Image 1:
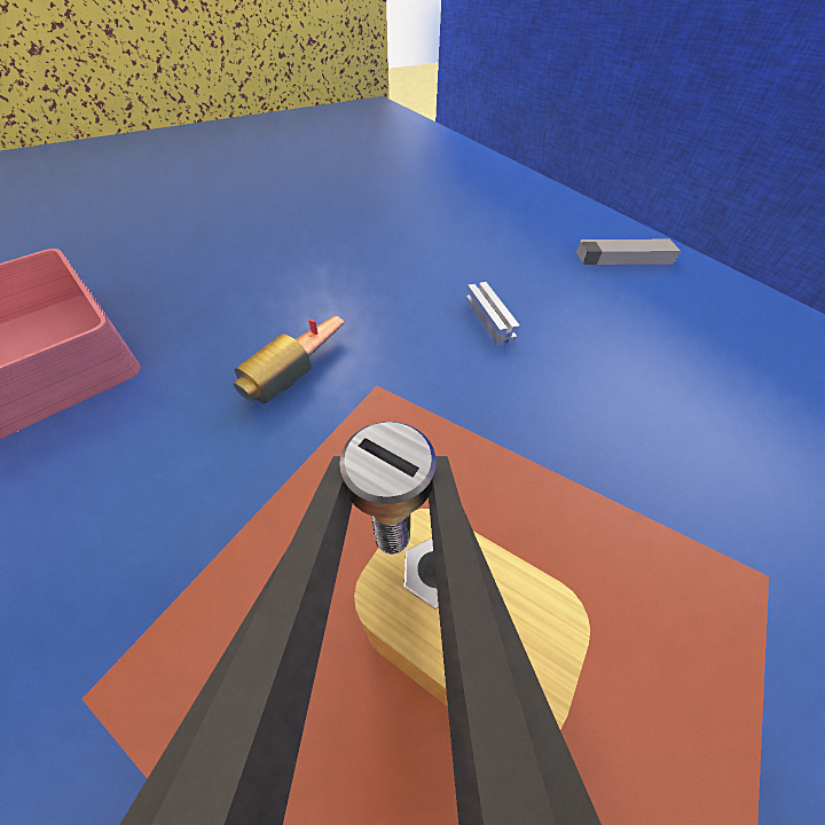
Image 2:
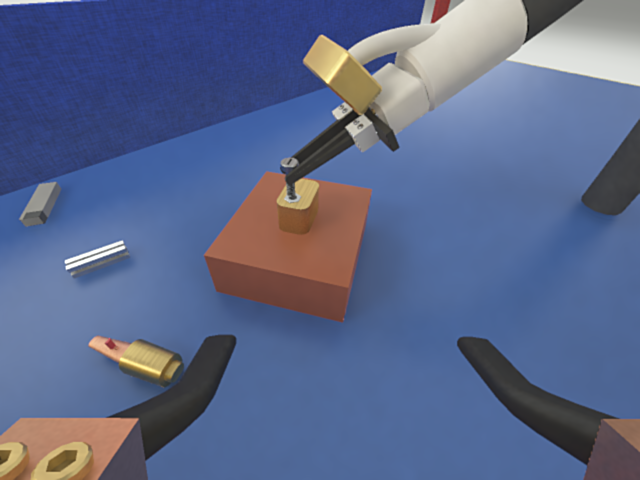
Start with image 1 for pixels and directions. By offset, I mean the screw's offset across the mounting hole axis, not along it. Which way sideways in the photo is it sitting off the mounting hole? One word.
left

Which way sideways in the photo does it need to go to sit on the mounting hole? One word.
right

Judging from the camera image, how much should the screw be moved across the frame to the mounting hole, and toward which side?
10.3 mm toward the right

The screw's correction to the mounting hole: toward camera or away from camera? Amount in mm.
Toward camera, 3.0 mm.

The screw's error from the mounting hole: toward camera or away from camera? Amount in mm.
Away from camera, 3.0 mm.

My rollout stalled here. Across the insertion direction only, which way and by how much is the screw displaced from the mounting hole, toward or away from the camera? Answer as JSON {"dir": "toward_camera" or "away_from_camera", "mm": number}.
{"dir": "away_from_camera", "mm": 3.0}
